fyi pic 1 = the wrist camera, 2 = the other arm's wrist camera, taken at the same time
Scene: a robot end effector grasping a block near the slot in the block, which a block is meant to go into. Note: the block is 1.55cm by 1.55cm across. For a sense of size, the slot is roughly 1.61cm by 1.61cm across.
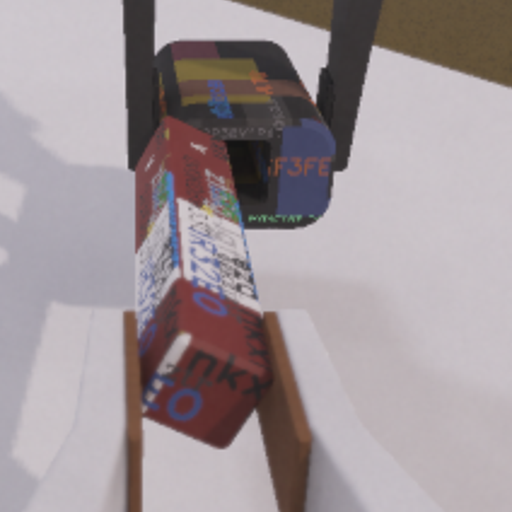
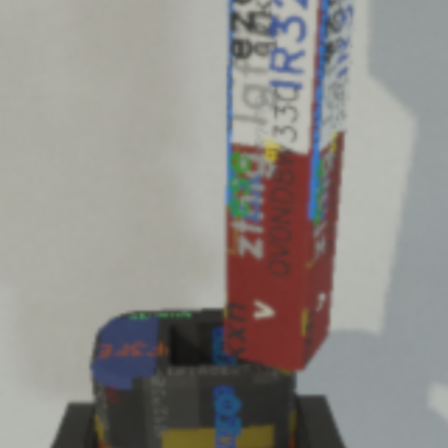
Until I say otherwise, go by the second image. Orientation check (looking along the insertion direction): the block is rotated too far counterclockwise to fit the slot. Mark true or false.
False
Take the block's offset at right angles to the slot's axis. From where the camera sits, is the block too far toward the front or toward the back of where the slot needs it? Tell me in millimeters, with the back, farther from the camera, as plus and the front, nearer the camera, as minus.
-4.4 mm
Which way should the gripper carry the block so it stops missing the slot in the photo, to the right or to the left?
It should carry it to the left.
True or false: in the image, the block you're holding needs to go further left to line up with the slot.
True
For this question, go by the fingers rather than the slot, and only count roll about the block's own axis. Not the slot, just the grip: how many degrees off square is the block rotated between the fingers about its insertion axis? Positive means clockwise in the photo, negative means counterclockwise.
26.5°
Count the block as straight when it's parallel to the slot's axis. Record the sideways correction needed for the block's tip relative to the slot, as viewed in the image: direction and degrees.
Right, 1.9°
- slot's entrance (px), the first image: x=233, y=172
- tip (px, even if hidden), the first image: x=180, y=156
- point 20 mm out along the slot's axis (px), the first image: x=245, y=214
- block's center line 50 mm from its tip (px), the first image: x=191, y=272
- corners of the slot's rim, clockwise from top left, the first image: x=199, y=140, x=271, y=140, x=267, y=204, x=196, y=204
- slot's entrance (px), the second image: x=210, y=343
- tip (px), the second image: x=277, y=346
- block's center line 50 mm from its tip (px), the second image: x=289, y=75
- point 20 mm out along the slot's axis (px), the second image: x=207, y=248
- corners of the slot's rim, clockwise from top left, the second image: x=169, y=323, x=250, y=320, x=255, y=364, x=167, y=367
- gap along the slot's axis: 1.8 mm
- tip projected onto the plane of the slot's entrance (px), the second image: x=276, y=354
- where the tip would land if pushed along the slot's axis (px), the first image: x=179, y=152
